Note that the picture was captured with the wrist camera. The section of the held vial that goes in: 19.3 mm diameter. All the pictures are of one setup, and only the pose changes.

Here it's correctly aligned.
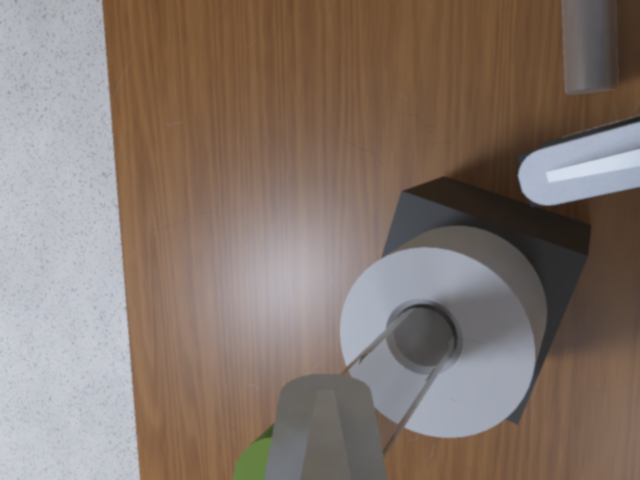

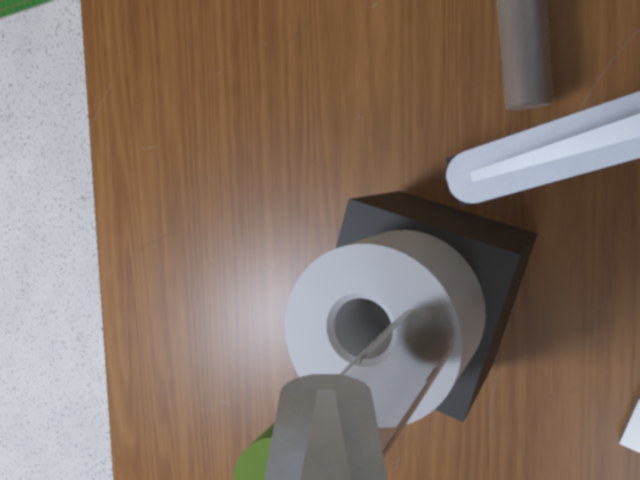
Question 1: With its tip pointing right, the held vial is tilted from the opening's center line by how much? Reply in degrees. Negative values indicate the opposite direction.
0
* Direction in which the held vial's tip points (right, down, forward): [0.41, -0.17, 0.89]

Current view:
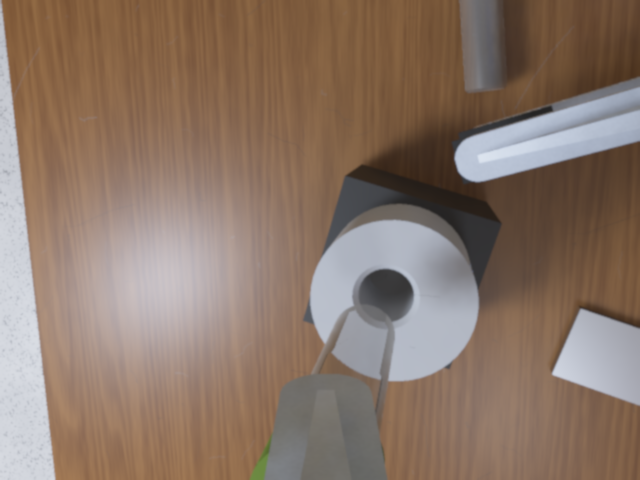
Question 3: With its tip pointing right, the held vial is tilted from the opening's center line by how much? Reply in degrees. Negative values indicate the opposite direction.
0
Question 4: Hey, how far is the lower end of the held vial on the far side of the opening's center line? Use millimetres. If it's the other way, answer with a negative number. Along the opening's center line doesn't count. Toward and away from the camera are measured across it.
4.0
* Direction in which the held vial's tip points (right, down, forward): [0.17, -0.18, 0.97]
